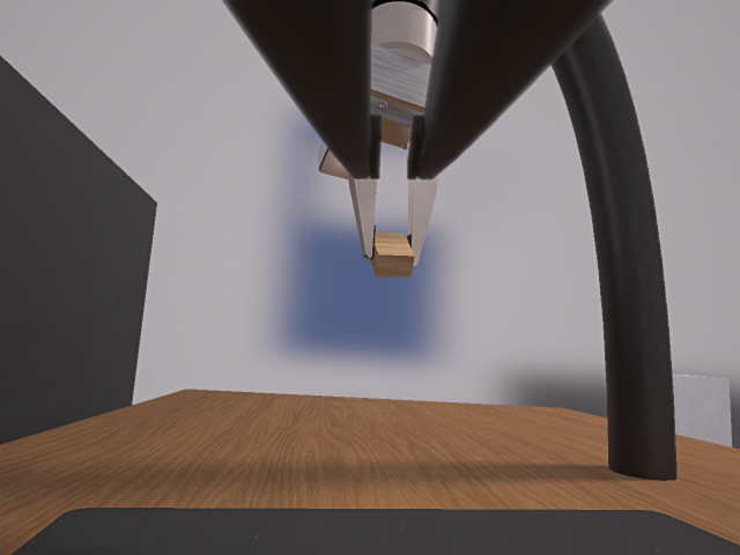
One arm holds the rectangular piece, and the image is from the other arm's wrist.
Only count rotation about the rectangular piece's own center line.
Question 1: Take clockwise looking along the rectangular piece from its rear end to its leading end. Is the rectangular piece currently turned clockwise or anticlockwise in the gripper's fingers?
Clockwise

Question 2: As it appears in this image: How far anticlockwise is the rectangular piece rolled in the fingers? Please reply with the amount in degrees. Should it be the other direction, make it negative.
+13

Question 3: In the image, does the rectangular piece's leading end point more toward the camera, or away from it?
Toward

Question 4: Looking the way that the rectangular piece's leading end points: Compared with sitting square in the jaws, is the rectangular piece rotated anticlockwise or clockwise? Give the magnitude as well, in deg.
13 degrees clockwise
